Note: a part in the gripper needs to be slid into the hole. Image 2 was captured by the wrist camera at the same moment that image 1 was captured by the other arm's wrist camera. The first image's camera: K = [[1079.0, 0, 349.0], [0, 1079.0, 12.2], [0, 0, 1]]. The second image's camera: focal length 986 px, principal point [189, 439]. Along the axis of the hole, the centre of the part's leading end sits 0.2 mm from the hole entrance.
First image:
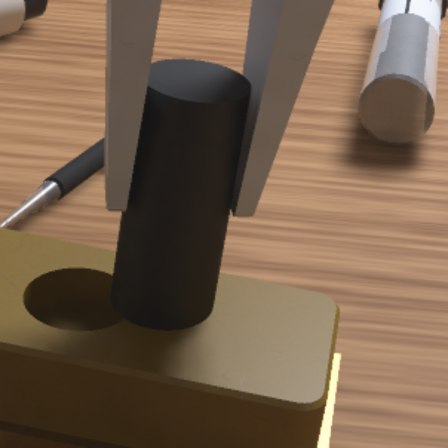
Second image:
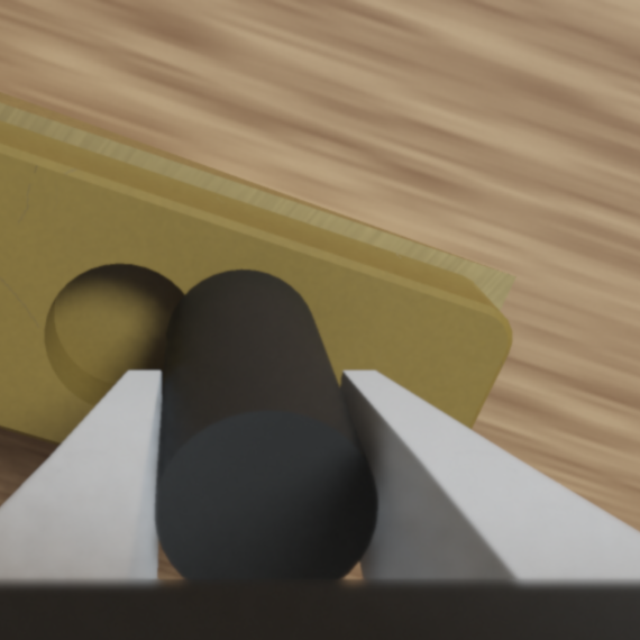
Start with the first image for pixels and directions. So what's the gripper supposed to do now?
Move the part 13.8 mm left and 1.4 mm towards the camera. Then slide it straight in.
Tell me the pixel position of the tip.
[162, 299]
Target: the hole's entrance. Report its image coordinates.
[79, 298]
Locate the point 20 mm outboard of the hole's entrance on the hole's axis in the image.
[92, 192]
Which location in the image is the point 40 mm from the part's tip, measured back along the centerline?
[196, 85]
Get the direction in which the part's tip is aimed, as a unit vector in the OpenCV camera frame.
[-0.19, 0.94, 0.30]
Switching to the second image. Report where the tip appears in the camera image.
[241, 343]
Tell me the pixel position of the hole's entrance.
[122, 340]
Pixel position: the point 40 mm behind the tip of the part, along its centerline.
[265, 508]
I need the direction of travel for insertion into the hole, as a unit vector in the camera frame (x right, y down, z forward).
[0.01, -0.42, 0.91]
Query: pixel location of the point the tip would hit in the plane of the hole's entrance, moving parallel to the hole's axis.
[241, 342]
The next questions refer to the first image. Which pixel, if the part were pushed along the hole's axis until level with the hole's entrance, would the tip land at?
[162, 300]
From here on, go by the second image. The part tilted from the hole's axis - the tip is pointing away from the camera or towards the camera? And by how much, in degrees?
0°
